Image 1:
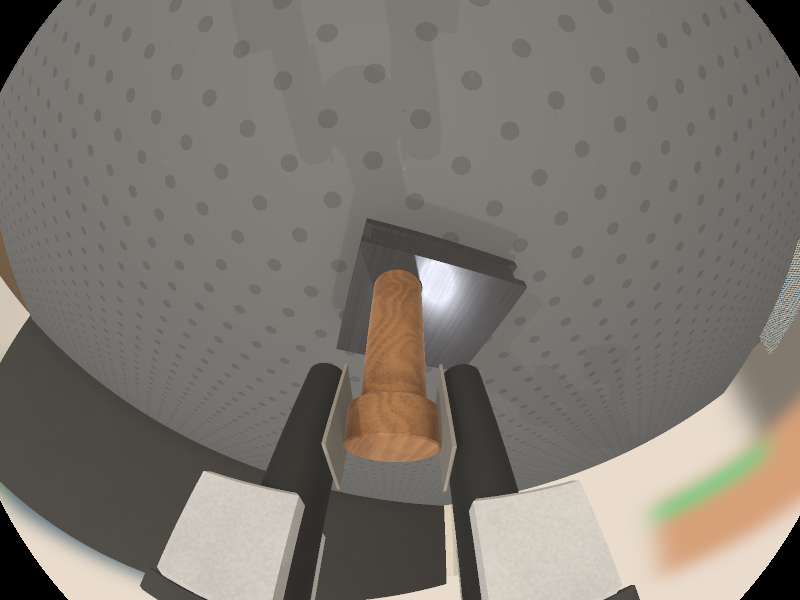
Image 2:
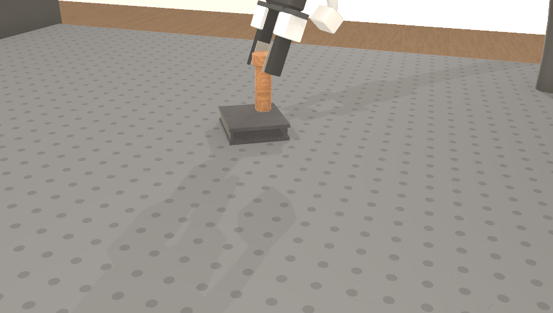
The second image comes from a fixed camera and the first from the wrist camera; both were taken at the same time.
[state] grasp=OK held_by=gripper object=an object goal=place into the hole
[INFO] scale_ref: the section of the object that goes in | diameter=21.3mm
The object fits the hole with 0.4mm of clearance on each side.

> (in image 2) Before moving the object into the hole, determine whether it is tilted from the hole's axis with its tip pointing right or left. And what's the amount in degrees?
0 deg
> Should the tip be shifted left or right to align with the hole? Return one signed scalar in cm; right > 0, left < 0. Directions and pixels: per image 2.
-0.02
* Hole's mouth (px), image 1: [398, 288]
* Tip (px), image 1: [397, 288]
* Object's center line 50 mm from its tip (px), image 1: [394, 386]
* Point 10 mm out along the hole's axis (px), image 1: [397, 303]
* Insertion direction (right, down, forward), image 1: [0.01, -0.67, 0.74]
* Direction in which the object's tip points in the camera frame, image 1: [0.01, -0.67, 0.74]
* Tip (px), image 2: [263, 108]
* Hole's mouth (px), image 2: [263, 109]
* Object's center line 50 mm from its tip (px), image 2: [263, 71]
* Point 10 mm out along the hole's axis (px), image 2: [263, 101]
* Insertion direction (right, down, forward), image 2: [-0.02, 0.91, 0.42]
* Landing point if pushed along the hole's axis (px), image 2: [263, 108]
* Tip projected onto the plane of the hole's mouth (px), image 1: [397, 288]
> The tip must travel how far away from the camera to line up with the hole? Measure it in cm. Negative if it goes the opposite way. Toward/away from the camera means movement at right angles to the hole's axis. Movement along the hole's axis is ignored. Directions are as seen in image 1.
0.03
